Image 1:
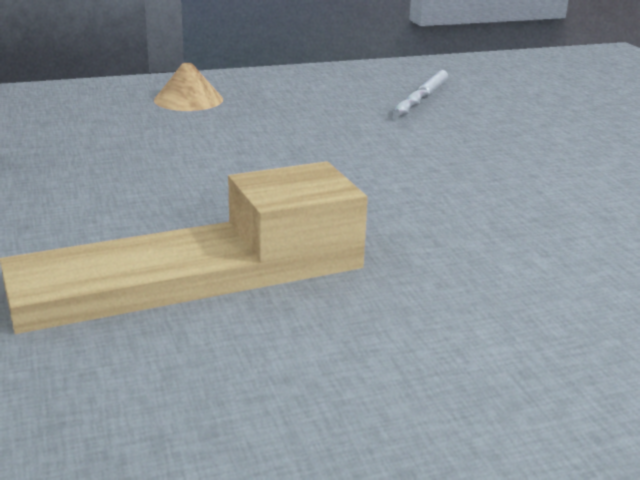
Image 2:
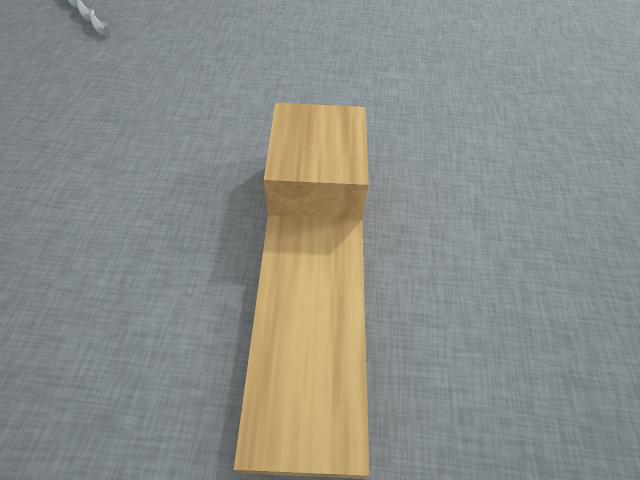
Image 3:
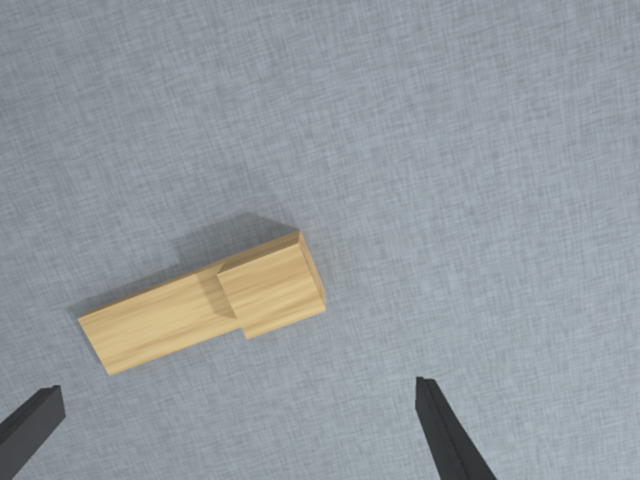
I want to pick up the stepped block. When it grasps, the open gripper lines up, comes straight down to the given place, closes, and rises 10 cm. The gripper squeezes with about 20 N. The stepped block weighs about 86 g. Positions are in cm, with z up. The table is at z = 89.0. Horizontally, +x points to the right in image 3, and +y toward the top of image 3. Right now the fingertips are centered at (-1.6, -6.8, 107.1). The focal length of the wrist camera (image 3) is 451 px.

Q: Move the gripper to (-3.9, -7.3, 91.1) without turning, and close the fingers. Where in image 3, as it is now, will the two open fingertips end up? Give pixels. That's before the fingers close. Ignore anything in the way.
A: (168, 255) and (321, 251)

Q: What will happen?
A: It slips out as the fingers close.
